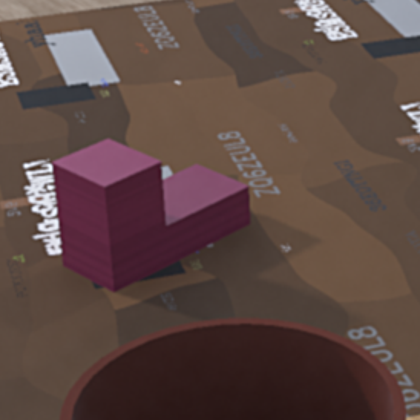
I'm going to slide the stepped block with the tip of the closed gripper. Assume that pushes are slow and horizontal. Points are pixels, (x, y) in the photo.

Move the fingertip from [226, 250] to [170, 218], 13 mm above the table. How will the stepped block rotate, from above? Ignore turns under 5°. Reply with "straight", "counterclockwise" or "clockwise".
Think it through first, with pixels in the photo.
In the photo, it goes mostly left.
The center of mass is at [139, 214]. Projected to the push's height, it's at [140, 224].
The push's line passes above the center of mass.
Pushing left, above the center of mass, turns it counterclockwise.
Answer: counterclockwise
